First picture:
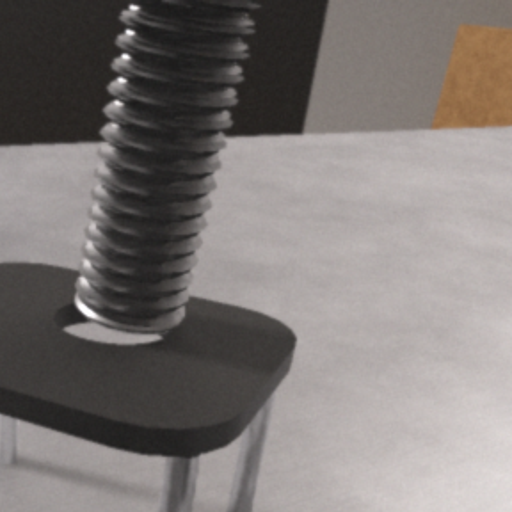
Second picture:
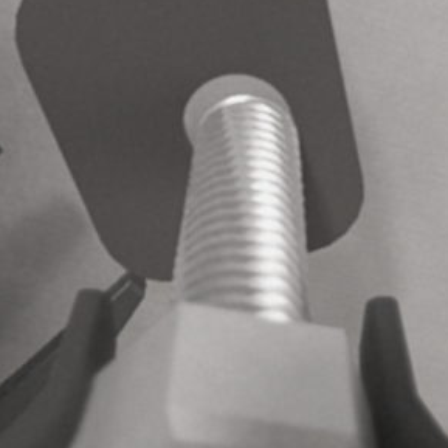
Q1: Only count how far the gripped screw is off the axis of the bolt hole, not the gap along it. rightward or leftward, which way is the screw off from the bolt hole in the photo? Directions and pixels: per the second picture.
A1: rightward

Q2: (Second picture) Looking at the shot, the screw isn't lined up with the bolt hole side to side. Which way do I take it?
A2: Left

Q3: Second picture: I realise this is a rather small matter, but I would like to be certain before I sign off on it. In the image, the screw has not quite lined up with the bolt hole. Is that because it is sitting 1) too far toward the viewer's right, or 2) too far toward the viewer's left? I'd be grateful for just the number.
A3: 1

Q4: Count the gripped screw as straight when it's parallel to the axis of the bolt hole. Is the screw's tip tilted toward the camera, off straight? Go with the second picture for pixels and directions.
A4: Yes.

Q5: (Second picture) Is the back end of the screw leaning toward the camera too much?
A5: No

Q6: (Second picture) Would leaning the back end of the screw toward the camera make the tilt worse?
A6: No

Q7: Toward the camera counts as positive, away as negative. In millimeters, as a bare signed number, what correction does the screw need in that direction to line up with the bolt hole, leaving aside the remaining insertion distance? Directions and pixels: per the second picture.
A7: 1.3

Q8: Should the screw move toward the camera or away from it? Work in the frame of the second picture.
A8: toward
